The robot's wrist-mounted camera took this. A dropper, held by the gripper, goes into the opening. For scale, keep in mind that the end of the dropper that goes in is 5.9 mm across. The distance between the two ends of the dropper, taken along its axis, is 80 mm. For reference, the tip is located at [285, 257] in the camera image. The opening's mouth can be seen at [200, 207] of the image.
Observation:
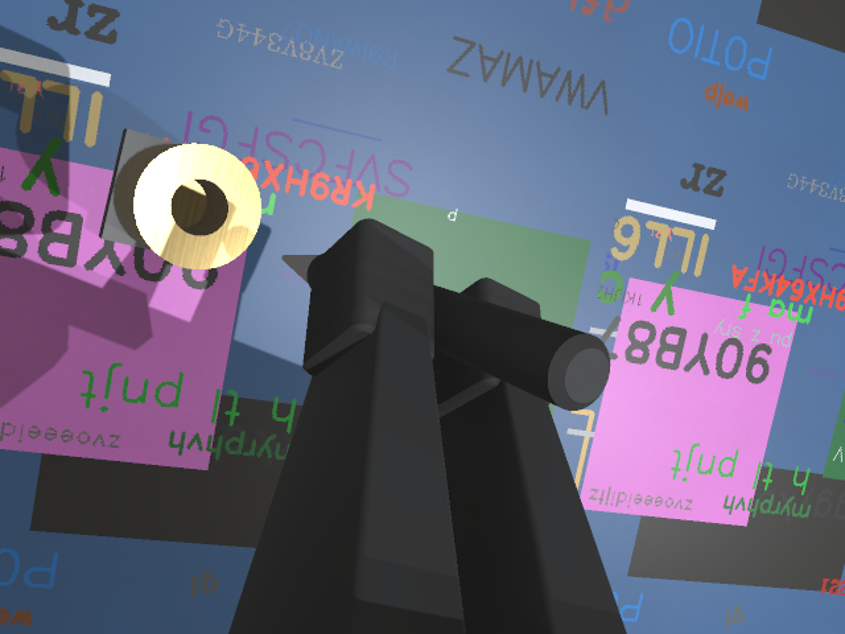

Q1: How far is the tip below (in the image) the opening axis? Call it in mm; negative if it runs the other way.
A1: 6.9

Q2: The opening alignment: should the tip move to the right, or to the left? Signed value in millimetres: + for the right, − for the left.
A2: -7.4

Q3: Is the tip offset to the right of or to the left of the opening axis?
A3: Right

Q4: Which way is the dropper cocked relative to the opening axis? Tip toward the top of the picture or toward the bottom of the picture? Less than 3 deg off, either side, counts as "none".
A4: none

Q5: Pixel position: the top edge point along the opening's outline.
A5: [198, 178]

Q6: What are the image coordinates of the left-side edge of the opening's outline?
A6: [170, 208]

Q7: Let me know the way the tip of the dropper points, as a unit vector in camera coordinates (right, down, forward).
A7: [-0.47, -0.19, 0.86]

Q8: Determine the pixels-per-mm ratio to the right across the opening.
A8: 5.0

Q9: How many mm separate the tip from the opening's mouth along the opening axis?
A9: Can't tell exactly from nearly end-on: roughly 28 to 45 mm. A look from the side would settle it.

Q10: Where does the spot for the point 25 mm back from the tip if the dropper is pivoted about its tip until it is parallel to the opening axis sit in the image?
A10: [338, 278]

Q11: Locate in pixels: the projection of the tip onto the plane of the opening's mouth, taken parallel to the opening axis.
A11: [238, 239]
